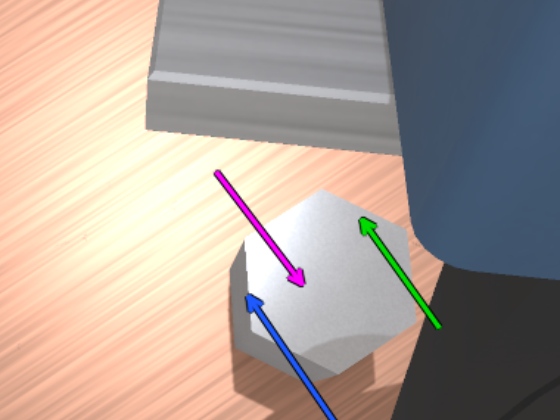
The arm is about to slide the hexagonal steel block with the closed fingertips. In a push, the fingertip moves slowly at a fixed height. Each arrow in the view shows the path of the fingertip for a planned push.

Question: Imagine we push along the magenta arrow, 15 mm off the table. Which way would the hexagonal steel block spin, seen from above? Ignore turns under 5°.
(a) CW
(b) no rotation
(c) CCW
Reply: b

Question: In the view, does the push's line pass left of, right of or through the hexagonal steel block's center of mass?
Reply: Through it

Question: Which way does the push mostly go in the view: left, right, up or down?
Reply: down

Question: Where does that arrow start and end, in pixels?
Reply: From [217, 172] to [301, 283]
